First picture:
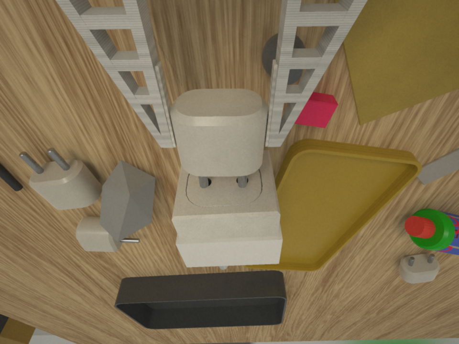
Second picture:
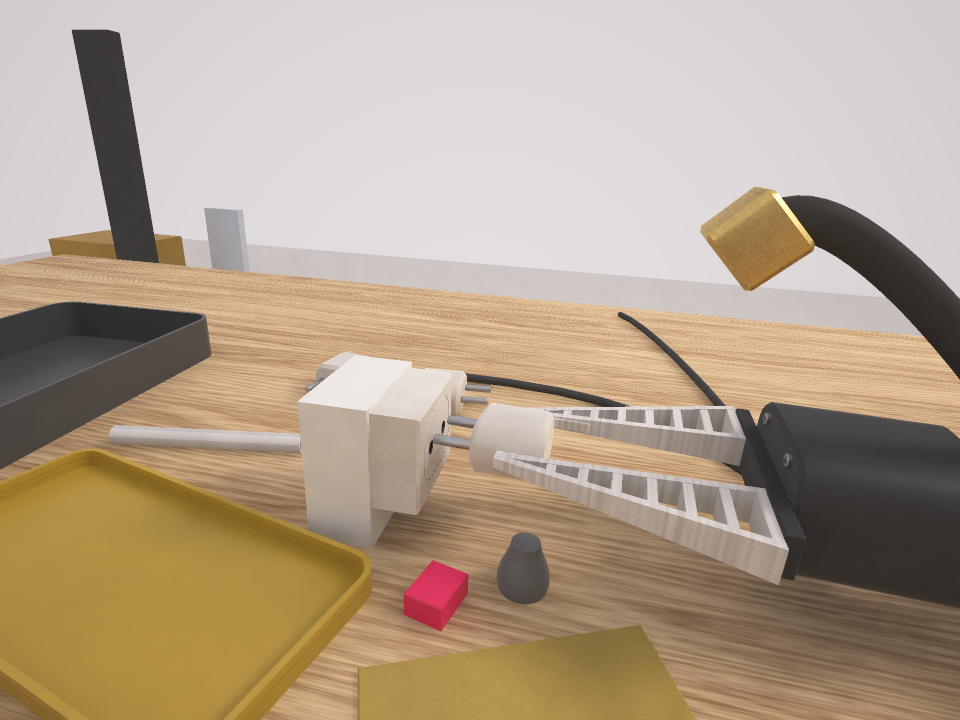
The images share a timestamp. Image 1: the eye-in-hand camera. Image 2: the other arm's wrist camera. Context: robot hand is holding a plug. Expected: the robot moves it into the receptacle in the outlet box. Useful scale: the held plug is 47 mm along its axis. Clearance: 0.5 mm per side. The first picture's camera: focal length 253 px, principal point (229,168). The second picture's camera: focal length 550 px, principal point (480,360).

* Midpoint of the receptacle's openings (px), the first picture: (223,181)
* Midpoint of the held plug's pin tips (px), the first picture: (223,185)
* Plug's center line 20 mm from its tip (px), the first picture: (221,156)
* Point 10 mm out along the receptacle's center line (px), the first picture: (222,167)
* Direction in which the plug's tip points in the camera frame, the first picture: [0.01, 0.70, 0.72]
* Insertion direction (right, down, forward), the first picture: [0.07, 0.69, 0.72]
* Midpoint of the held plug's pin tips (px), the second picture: (441,428)
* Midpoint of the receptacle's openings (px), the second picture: (437,436)
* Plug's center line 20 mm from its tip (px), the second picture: (485,436)
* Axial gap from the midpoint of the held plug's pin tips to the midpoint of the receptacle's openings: 0.0018 m
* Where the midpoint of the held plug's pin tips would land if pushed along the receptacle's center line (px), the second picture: (437,428)
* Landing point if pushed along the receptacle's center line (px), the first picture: (223,187)
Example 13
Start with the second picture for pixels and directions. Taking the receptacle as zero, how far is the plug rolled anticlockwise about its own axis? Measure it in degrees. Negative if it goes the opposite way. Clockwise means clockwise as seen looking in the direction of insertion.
-1
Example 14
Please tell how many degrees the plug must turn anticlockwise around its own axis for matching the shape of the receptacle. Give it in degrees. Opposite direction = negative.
1
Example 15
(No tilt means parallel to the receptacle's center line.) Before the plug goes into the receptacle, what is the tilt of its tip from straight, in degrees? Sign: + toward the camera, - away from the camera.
-3°
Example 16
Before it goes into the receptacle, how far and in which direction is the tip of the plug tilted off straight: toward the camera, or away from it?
3° away from the camera
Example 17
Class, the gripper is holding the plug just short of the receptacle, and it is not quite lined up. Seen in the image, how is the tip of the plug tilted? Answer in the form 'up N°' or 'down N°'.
up 2°
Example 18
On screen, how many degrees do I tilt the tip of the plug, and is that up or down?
2°, down
